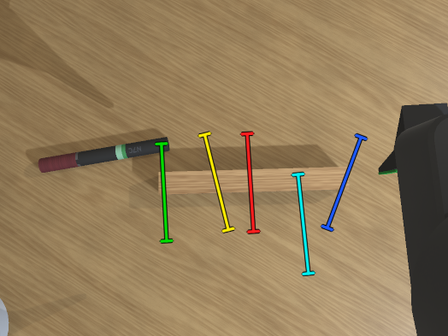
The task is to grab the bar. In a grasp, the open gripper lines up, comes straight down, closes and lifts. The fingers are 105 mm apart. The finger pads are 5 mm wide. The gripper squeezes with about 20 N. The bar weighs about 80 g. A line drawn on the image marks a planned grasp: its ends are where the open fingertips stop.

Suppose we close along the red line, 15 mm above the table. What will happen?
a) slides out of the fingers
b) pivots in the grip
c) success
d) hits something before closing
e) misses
c
